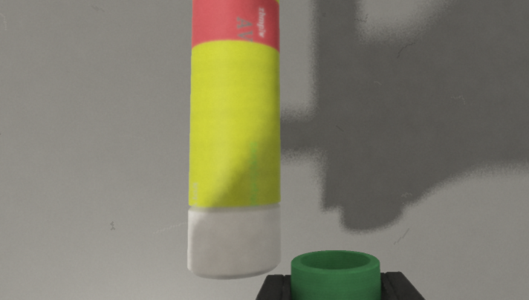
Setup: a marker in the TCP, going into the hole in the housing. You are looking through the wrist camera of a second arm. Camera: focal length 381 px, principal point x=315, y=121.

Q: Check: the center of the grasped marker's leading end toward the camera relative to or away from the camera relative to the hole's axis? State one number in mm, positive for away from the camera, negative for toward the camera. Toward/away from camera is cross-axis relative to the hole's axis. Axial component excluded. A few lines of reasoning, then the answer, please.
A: Leading end at x=235, y=267, hole at x=335, y=259
Gap along the axis ≈ 5.3 mm
Pushed straight in, it lands at x=235, y=295
Its miss has a component of 31.4 px toward the camera
Scale that way ≈ 1.26 px/mm
Offset = 31.4 / 1.26 = 24.9 mm
=> -24.9

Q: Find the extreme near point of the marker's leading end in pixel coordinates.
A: x=228, y=279

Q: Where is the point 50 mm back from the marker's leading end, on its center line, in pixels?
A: x=236, y=21

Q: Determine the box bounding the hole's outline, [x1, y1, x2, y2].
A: [300, 251, 370, 269]

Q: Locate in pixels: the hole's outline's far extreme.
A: x=331, y=251

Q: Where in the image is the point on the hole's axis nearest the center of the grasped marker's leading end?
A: x=334, y=239

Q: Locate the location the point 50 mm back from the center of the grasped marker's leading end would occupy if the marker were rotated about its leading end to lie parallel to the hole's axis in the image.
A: x=236, y=21
